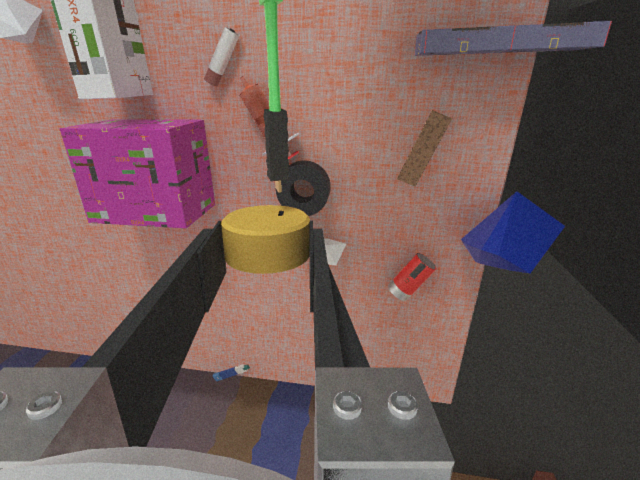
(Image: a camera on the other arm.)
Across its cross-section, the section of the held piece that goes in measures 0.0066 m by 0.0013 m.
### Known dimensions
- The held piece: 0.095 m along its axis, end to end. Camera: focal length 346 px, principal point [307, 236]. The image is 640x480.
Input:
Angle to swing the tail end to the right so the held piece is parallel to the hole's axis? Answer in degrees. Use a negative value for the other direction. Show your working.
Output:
Leading end at [278, 190]
50 mm back along its center line: [272, 45]
If it were straight, that would be at [274, 47]
The difference has a component of 1.5 px to the left
At about 2.98 px/mm, that's 1.5 / 2.98 = 0.5 mm
Its tail end leans asin(0.5 / 50) = 1° that way, so its leading end points to the right
=> 1
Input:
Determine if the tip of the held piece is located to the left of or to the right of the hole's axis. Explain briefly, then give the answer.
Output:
Leading end at [278, 190], hole at [281, 213]
Gap along the axis ≈ 9.1 mm
Pushed straight in, it lands at [279, 212]
Its miss has a component of 1.8 px to the left
Scale that way ≈ 2.49 px/mm
Offset = 1.8 / 2.49 = 0.7 mm
=> left
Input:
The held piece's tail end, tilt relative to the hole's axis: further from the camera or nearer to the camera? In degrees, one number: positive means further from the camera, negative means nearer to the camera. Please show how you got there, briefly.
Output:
If it were straight, the held piece would be seen about 76° from end-on
It's seen about 71° from end-on
Its tail end leans 76 - 71 = 5° nearer to the camera, so its leading end points further from the camera
=> -5
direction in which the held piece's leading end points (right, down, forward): [0.00, 0.89, 0.45]
